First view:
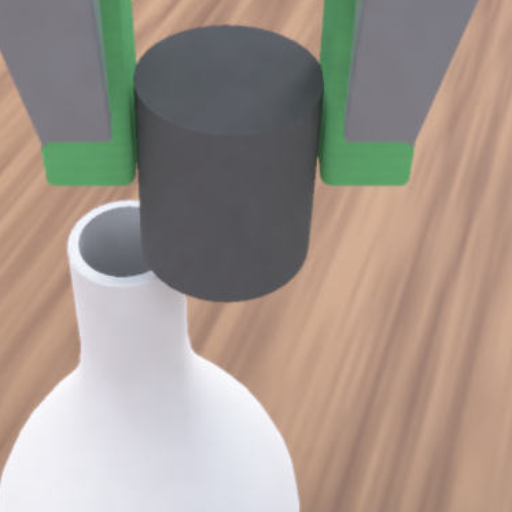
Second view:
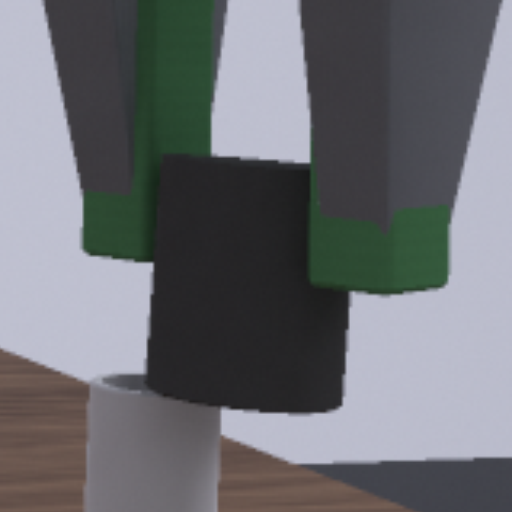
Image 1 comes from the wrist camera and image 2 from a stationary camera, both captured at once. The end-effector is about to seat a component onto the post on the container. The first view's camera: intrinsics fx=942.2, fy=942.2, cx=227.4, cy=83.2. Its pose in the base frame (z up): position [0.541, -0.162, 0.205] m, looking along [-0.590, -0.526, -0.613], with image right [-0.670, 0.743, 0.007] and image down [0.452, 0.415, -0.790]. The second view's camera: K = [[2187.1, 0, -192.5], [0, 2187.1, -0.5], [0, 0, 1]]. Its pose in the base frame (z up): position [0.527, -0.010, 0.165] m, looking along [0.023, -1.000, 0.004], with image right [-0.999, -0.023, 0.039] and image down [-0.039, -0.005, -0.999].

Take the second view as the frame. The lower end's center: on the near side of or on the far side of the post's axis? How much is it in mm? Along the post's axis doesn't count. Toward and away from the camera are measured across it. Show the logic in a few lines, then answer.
The second view: lower end at (242, 396), post at (155, 383)
The first view: lower end at (224, 240), post at (126, 240)
Let g be the gap along the axis, d the offset away from the second view's camera, and s the offset to the right in the second view
s ≈ 7.8 mm
In the second view it looks -0.6 mm out along the axis: 0.99 g + 0.16 d = -0.6
In the first view it looks -1.0 mm out along the axis: 0.68 g + 0.63 d + 0.37 s = -1.0
Solving: g = 0.5 mm, d = -6.7 mm
Answer: Near side, 6.7 mm

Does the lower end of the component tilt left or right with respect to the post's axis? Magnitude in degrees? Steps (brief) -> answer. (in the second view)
Lower end at (242, 396)
20 mm back along its center line: (258, 173)
If it were straight, that would be at (251, 173)
The difference has a component of 7.8 px right
At about 11.39 px/mm, that's 7.8 / 11.39 = 0.7 mm
Its top leans asin(0.7 / 20) = 2° that way, so its lower end points left
Answer: Left, 2 deg

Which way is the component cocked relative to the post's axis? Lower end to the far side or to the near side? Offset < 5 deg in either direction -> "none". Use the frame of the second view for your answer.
none
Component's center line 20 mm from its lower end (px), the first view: (228, 84)
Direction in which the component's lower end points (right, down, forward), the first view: [-0.02, 0.81, 0.58]
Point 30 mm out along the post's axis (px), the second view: (167, 62)
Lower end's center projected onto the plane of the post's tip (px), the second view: (242, 401)
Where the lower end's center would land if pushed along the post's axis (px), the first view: (224, 243)

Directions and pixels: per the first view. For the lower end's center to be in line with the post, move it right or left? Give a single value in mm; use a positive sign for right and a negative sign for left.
-10.3
